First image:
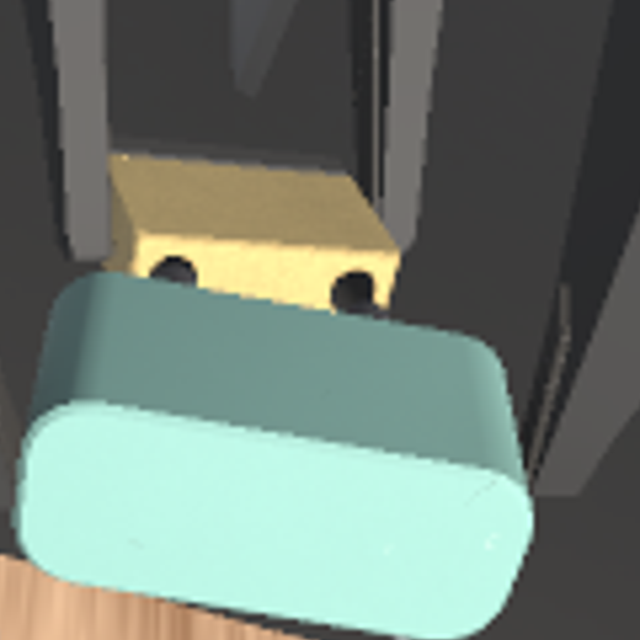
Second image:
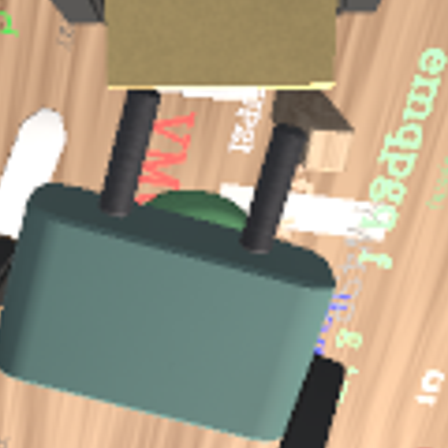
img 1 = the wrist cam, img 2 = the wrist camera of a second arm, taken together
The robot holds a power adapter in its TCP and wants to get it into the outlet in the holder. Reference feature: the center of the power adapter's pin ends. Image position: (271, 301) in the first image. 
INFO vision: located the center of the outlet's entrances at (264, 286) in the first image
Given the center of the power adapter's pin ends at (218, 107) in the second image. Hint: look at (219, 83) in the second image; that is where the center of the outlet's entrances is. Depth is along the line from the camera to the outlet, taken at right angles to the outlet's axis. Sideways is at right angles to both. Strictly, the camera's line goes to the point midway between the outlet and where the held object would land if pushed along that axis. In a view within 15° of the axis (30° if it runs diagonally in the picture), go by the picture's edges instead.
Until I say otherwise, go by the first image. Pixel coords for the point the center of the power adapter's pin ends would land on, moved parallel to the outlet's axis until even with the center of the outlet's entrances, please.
(264, 286)
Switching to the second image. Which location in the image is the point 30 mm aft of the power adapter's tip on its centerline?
(158, 322)
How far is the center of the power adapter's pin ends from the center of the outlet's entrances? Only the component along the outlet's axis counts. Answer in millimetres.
3.0 mm
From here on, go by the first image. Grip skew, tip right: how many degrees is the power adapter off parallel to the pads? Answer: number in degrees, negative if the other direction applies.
-1
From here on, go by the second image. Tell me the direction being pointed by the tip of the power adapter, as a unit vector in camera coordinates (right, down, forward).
[0.26, -0.92, -0.31]
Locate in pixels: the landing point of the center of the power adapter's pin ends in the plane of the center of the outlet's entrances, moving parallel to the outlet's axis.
(219, 83)
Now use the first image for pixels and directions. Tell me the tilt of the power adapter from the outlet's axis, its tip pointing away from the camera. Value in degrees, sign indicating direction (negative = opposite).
9
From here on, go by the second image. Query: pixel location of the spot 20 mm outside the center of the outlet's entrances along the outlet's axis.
(218, 237)
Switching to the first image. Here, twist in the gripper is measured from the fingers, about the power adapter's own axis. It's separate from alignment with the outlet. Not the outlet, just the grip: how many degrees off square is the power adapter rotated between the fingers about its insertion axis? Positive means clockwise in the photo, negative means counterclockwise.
13°
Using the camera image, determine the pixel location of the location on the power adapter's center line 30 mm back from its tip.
(271, 467)
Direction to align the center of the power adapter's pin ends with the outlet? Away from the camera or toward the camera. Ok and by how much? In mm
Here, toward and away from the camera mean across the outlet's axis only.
0.0 mm
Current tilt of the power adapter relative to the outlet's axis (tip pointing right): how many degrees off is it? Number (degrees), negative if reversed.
12
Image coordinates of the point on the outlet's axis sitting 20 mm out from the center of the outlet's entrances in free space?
(320, 392)
